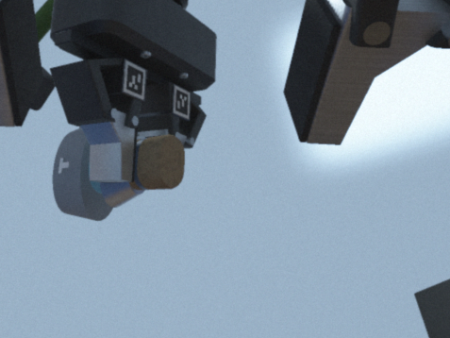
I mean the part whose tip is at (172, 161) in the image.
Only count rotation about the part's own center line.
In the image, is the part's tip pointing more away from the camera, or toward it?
Toward
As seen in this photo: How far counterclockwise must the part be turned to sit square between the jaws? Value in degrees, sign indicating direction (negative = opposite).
+3
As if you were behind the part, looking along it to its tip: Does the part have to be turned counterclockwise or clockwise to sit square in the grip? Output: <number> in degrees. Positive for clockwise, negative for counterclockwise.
+3
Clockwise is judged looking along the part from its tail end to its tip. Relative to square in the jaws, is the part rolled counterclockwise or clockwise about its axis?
Counterclockwise
